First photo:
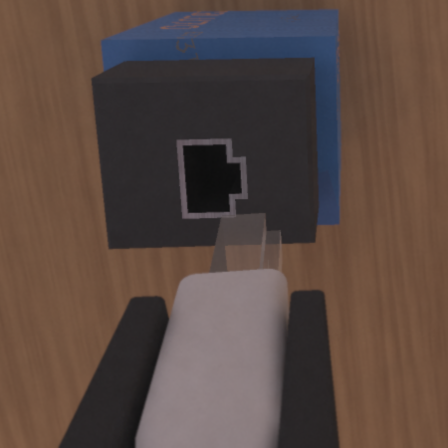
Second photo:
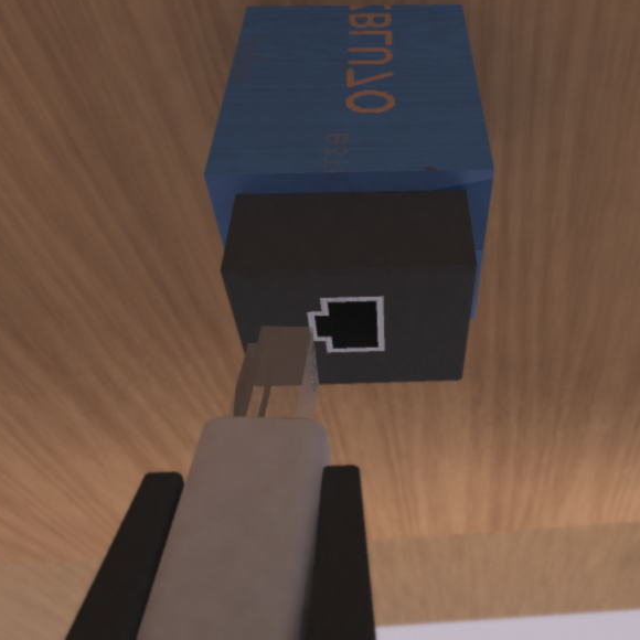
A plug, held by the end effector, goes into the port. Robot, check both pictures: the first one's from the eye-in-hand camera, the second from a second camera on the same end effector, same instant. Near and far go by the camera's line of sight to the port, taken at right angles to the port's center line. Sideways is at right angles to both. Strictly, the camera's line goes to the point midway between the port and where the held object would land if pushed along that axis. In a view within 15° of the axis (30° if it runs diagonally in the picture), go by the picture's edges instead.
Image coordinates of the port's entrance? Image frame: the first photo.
(206, 179)
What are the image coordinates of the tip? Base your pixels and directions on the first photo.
(246, 244)
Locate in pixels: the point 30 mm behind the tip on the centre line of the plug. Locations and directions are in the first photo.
(223, 409)
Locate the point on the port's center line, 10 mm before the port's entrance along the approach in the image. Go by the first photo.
(192, 203)
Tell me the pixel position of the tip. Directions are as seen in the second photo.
(291, 355)
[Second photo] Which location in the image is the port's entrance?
(353, 325)
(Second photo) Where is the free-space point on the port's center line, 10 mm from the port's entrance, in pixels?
(352, 383)
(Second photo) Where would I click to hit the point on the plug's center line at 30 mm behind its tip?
(243, 585)
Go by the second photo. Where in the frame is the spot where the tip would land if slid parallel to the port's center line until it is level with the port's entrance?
(297, 297)
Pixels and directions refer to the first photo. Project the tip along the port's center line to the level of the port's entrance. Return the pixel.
(255, 217)
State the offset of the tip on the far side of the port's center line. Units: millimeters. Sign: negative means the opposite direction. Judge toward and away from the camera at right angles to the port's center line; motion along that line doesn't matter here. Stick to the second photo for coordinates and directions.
-6.5
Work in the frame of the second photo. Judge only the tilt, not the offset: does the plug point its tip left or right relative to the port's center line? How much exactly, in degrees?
right, 5 degrees
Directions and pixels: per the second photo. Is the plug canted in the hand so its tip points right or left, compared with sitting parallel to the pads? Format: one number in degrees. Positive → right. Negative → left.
4
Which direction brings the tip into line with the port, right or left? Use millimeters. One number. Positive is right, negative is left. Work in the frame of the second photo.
8.6
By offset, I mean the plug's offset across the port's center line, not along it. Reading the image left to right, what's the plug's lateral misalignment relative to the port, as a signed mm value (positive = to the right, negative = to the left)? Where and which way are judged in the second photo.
-8.6 mm
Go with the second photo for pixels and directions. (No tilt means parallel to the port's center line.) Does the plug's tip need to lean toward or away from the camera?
It needs to lean toward the camera.
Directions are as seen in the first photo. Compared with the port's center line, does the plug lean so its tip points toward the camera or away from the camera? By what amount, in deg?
toward, 6 degrees
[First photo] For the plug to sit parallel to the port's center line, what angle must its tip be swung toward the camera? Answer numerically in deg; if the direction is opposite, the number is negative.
-6
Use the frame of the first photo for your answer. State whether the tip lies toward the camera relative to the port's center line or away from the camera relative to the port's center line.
away
